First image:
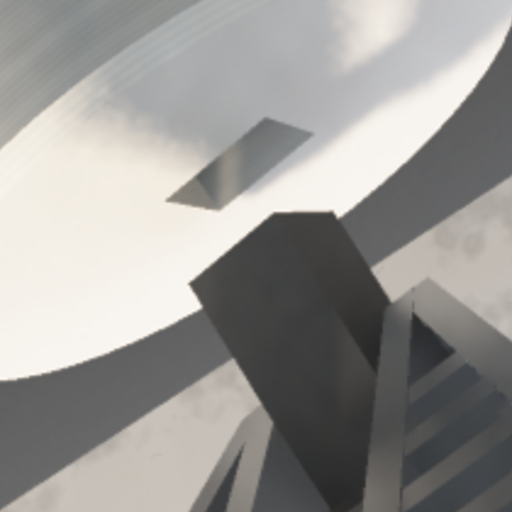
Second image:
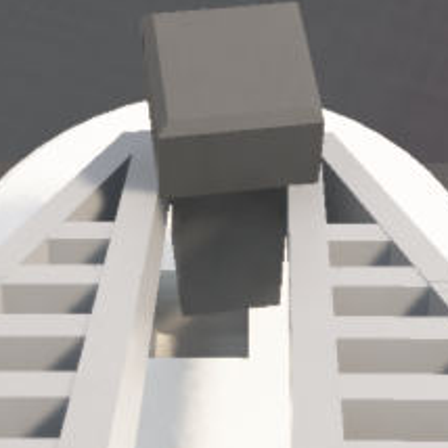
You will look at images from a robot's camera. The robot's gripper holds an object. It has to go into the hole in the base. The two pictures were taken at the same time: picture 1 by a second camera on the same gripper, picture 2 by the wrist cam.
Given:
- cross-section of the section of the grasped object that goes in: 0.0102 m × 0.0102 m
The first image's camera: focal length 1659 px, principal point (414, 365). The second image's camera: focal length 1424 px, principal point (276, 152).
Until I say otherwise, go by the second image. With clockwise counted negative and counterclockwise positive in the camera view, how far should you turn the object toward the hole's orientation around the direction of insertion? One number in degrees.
-9°

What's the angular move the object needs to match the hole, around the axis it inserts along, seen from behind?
9 degrees clockwise

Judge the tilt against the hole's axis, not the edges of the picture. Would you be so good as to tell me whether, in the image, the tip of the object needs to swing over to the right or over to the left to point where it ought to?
It needs to swing 2° over to the right.

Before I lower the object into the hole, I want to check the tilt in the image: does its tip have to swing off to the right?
Yes

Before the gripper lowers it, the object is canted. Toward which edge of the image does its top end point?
Right

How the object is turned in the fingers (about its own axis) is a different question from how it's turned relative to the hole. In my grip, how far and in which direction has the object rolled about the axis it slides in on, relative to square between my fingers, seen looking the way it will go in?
9° counterclockwise

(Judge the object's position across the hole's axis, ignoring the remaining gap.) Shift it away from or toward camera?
Toward

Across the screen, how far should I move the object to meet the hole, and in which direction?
3.1 mm to the left

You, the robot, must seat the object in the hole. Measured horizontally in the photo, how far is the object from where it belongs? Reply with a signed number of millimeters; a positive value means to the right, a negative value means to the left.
+3.1 mm
